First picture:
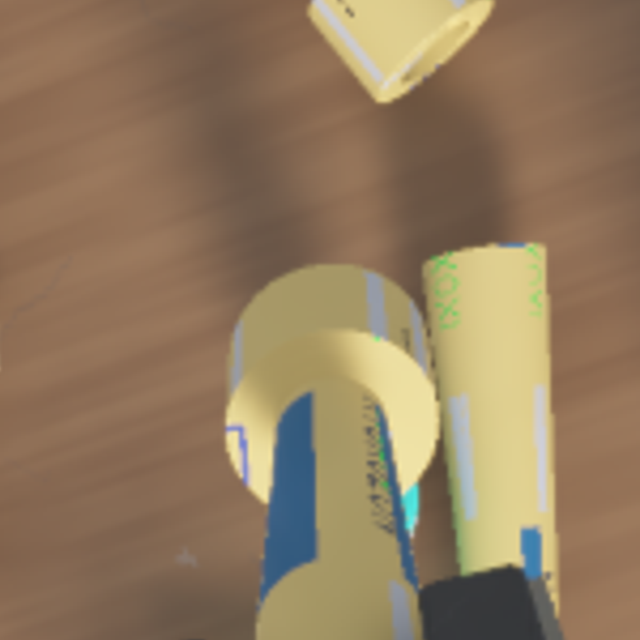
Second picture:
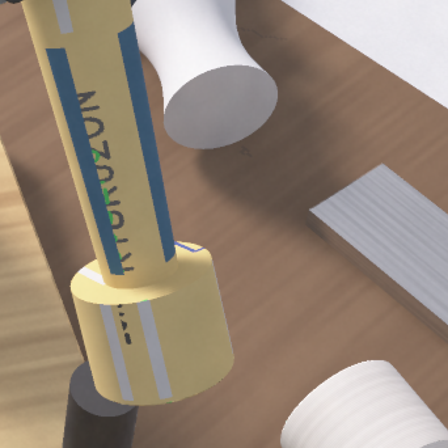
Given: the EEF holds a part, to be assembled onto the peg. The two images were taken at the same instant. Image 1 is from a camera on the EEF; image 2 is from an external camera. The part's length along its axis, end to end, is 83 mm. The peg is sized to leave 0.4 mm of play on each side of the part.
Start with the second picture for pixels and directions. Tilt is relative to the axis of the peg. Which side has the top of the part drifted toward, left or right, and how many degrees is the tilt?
Left, 21°

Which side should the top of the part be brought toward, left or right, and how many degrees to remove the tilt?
Right, 21°

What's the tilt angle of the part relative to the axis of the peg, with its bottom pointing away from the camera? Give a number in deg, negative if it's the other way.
-26

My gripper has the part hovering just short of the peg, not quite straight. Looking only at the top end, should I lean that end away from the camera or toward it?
Toward the camera.

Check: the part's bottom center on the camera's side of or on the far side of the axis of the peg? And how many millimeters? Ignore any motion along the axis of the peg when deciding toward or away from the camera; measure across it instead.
6.9 mm to the camera's side

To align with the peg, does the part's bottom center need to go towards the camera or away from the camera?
Away
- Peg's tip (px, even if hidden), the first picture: (350, 476)
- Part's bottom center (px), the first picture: (328, 356)
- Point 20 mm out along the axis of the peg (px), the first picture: (347, 460)
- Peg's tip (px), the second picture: (105, 386)
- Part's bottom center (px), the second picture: (164, 371)
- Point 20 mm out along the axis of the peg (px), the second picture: (118, 298)
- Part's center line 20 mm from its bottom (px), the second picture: (131, 232)
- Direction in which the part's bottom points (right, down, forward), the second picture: [0.25, 0.93, 0.28]
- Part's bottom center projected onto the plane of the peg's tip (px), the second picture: (152, 437)
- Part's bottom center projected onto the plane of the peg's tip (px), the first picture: (332, 376)

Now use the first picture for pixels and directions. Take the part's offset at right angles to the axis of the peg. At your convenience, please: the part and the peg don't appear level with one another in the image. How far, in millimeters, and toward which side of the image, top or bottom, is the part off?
Toward the top, 10.0 mm

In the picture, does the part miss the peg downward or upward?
It misses upward in the picture.

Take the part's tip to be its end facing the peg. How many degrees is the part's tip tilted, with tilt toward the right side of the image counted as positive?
-3°

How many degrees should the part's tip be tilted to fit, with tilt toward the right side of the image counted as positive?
3°
